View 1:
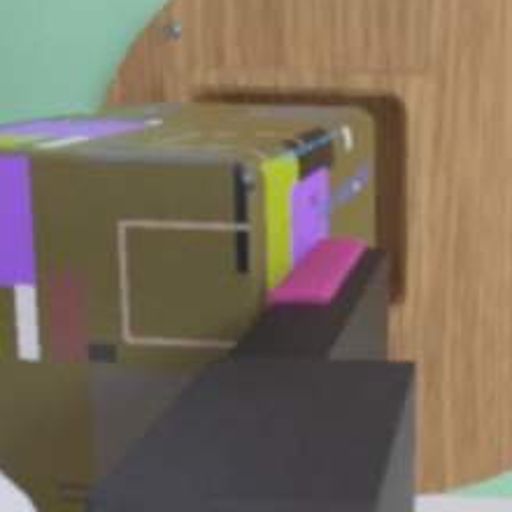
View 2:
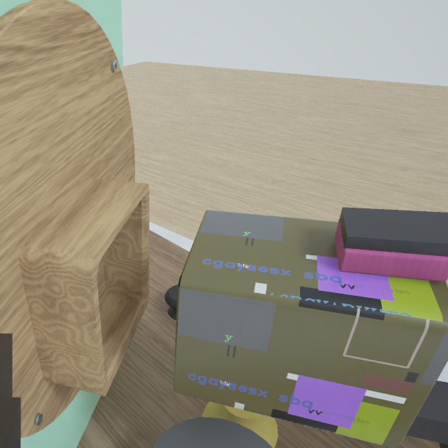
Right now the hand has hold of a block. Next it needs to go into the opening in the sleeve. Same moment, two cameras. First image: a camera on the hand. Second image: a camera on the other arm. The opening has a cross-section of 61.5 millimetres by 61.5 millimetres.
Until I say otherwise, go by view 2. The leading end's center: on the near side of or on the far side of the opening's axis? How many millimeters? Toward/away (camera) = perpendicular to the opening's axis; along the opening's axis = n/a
Near side, 0.3 mm

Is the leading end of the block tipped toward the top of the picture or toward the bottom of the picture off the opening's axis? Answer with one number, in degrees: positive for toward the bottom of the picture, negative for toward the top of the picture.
0

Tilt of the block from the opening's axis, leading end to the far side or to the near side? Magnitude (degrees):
0°

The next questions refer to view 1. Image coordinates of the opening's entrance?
(293, 201)

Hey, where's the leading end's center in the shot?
(255, 224)

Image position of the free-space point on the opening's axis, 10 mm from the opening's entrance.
(281, 209)

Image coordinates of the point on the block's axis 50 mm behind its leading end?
(153, 292)

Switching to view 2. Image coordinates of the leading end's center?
(190, 298)

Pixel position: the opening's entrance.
(127, 286)

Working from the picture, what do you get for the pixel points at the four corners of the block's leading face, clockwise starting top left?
(206, 208), (198, 309), (172, 393), (177, 282)

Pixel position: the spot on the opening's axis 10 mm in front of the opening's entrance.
(148, 290)

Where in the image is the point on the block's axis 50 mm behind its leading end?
(320, 320)

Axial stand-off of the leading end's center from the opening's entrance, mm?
28.7 mm

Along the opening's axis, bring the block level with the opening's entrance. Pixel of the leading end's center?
(126, 287)

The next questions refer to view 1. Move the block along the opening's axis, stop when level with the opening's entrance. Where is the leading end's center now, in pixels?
(293, 200)
